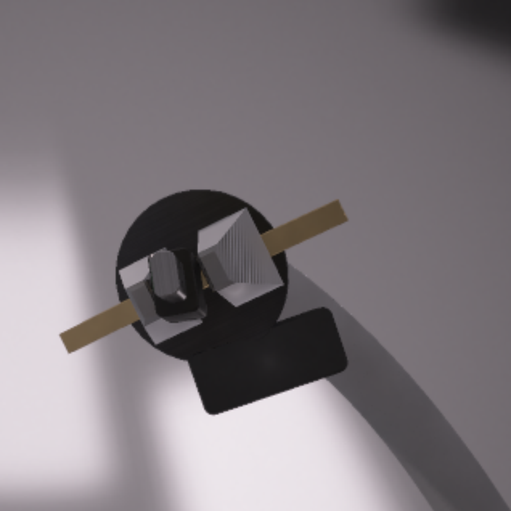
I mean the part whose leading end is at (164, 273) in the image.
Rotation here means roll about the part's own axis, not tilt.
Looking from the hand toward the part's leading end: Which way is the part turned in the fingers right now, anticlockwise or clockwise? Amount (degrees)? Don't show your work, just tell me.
16 degrees anticlockwise
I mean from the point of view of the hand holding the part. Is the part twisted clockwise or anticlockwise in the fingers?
anticlockwise
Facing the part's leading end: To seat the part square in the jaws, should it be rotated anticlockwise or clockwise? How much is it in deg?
16 degrees anticlockwise
